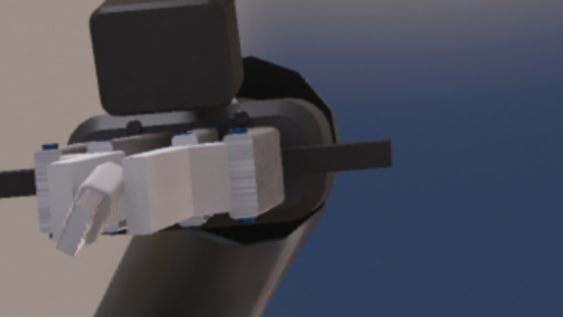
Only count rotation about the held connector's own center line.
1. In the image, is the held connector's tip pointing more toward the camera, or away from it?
Toward

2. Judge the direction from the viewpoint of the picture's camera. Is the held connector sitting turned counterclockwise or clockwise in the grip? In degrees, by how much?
Clockwise, 31°

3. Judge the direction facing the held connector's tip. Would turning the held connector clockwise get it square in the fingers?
No

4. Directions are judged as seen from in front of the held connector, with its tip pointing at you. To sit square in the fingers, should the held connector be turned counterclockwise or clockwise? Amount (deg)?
Counterclockwise, 31°

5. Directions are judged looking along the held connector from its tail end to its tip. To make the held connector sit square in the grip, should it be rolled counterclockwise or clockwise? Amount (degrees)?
Clockwise, 31°
